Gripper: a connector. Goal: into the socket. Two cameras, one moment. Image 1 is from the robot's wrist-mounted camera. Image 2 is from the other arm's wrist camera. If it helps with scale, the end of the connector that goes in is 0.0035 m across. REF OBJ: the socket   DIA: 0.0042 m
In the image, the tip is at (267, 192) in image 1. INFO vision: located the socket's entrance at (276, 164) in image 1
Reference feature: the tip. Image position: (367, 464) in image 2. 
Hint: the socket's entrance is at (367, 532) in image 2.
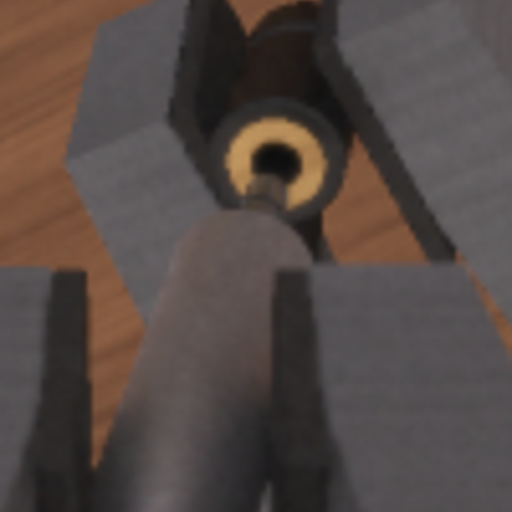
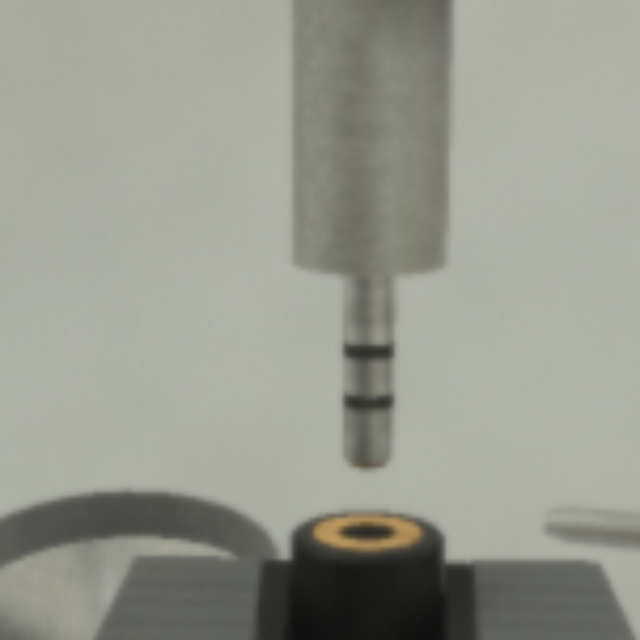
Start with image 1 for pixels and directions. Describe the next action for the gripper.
It's lined up and straight, so push it straight in.
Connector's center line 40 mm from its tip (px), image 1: (185, 464)
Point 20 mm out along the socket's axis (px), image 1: (241, 279)
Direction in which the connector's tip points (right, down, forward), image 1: [0.17, -0.48, 0.86]
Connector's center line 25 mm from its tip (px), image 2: (371, 92)
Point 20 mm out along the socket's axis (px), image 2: (370, 247)
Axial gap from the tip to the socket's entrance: 5.0 mm
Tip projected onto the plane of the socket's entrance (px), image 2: (366, 532)
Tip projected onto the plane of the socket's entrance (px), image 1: (276, 165)
